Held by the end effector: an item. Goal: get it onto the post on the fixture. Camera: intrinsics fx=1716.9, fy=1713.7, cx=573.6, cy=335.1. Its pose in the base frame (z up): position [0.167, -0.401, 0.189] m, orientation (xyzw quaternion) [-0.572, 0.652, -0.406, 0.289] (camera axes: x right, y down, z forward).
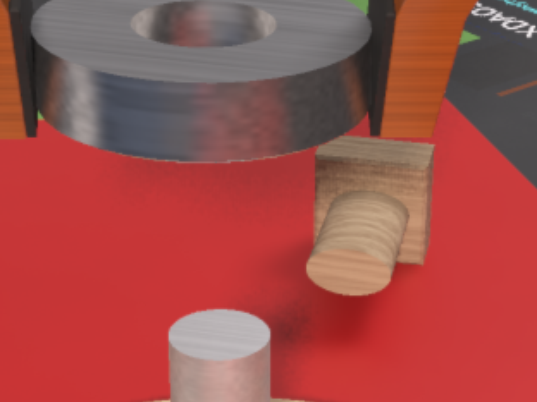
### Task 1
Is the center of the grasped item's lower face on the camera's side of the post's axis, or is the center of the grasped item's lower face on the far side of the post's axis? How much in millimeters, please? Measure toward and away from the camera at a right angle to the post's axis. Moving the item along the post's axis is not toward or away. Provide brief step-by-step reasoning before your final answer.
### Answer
Leading end at (206,98), post at (219,334)
Gap along the axis ≈ 44.4 mm
Pushed straight on, it lands at (212,341)
Its miss has a component of 6.9 px towards the camera
Scale that way ≈ 3.01 px/mm
Offset = 6.9 / 3.01 = 2.3 mm
Final answer: Camera's side, 2.3 mm
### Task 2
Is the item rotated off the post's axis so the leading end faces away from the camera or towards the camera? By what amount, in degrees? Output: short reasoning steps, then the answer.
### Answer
Leading end at (206,98)
10 mm back along its center line: (204,37)
If it were straight, that would be at (205,38)
The difference has a component of 0.7 px away from the camera
At about 2.38 px/mm, that's 0.7 / 2.38 = 0.3 mm
Its top leans asin(0.3 / 10) = 2° that way, so its leading end points towards the camera
Final answer: Towards, 2°
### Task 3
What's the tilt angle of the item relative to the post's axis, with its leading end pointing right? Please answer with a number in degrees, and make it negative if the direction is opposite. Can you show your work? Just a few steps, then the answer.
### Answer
Leading end at (206,98)
10 mm back along its center line: (204,37)
If it were straight, that would be at (205,38)
The difference has a component of 0.6 px left
At about 6.66 px/mm, that's 0.6 / 6.66 = 0.1 mm
Its top leans asin(0.1 / 10) = 1° that way, so its leading end points right
Final answer: 1
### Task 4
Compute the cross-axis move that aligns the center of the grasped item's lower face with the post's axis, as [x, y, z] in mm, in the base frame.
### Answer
[2.3, -1.3, 0.0]
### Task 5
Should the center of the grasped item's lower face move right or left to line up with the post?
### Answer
Right
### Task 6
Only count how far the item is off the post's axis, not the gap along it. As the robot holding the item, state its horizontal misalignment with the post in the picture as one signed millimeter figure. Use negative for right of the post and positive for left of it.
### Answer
+1.3 mm
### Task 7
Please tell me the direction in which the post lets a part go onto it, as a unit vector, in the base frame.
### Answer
[0.00, 0.00, -1.00]
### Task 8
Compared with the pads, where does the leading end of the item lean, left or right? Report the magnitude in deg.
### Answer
Right, 1°
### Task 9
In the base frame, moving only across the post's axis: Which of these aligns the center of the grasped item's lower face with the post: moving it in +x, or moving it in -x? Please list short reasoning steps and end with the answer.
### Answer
Move right ≈ 1.3 mm, along [0.01, -1.00, 0.00]
Move away from the camera ≈ 2.3 mm, along [1.00, 0.01, 0.00]
x: 1.3 × 0.01 + 2.3 × 1.0 = 2.3 mm
Final answer: +x
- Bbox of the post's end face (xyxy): [168, 309, 269, 360]
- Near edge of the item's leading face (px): (207,163)
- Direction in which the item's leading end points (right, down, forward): [-0.07, 0.87, 0.48]
